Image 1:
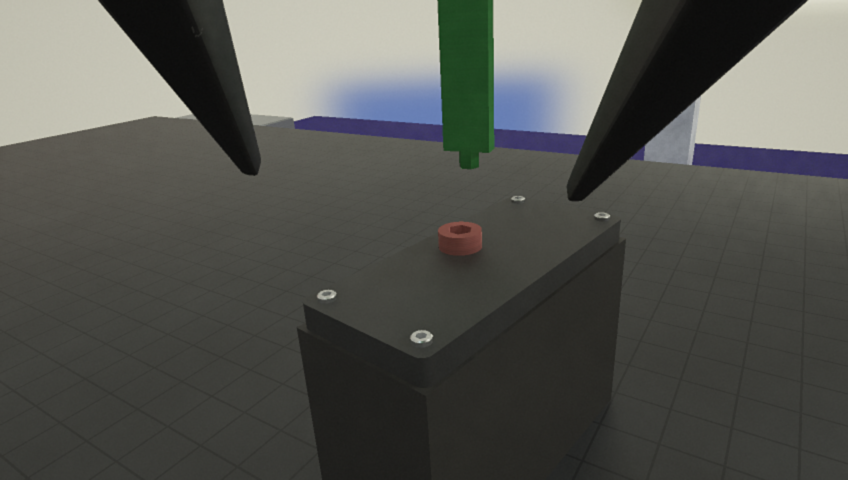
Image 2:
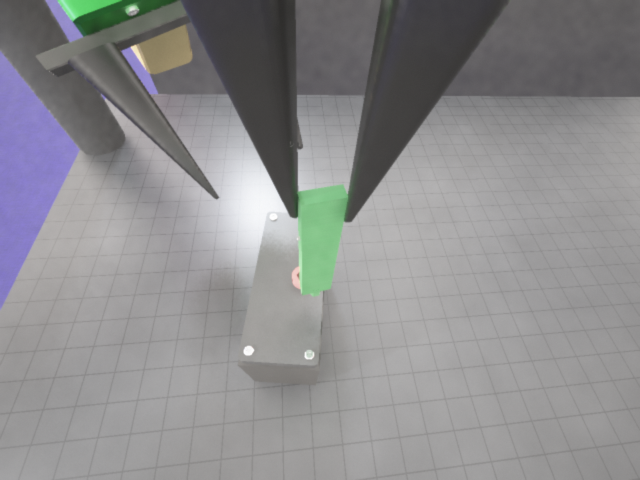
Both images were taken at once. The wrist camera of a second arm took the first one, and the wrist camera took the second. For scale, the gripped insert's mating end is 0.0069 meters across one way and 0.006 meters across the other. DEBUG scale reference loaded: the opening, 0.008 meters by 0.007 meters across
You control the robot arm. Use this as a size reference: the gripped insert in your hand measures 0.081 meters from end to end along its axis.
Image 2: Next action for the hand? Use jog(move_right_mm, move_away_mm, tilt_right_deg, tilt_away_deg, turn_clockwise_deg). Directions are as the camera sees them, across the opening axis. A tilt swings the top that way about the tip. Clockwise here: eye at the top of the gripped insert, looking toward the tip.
jog(-7.3, 16.9, 0, 0, 19)
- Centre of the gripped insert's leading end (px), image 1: (469, 166)
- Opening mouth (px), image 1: (459, 229)
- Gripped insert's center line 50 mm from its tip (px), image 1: (465, 3)
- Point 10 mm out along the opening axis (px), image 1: (458, 199)
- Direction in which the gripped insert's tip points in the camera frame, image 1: [0.05, 0.92, 0.38]
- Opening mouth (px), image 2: (302, 275)
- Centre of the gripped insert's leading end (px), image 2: (314, 291)
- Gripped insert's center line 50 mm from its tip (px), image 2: (318, 244)
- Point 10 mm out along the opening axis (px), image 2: (302, 268)
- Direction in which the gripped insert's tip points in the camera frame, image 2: [-0.07, 0.52, 0.85]
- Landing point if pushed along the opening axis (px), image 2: (314, 301)
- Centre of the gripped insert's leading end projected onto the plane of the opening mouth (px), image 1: (470, 209)
